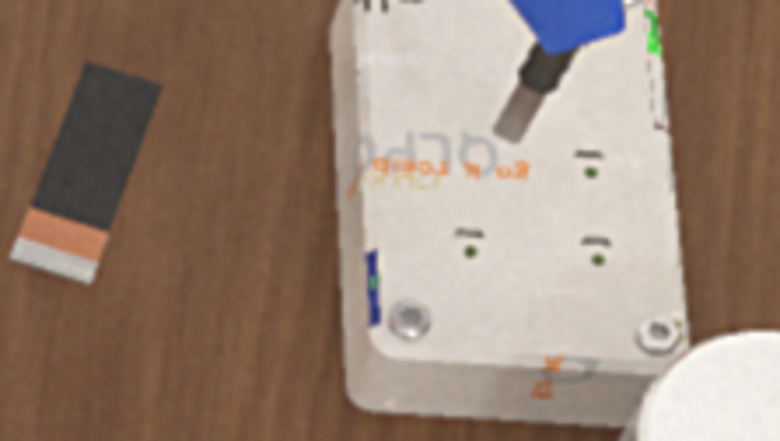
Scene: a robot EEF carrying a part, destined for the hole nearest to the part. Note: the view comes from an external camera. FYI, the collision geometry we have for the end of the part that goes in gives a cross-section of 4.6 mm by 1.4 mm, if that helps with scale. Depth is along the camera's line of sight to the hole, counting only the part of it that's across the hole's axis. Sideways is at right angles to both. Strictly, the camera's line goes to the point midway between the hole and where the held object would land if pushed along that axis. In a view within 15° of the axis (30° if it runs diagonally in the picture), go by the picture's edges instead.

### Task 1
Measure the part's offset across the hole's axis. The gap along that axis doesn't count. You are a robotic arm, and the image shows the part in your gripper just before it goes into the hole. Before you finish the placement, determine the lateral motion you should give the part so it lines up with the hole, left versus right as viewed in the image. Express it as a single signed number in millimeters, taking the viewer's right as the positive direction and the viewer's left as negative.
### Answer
+1 mm

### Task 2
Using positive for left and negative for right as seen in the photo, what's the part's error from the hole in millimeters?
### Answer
+1 mm

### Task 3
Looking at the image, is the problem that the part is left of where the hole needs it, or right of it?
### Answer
It's left of it.

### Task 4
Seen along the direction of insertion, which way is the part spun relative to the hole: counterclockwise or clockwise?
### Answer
It's spun clockwise.

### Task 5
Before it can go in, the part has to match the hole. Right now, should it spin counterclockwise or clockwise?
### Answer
counterclockwise

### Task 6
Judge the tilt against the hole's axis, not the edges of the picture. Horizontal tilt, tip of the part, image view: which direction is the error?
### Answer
Left

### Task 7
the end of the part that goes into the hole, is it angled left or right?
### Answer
left

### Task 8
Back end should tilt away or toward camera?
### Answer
toward

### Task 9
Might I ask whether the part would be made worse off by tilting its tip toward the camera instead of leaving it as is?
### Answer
Yes

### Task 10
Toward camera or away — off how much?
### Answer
3 mm away from the camera.

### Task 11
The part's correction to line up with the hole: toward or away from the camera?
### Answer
Toward

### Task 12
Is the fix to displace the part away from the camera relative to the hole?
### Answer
No
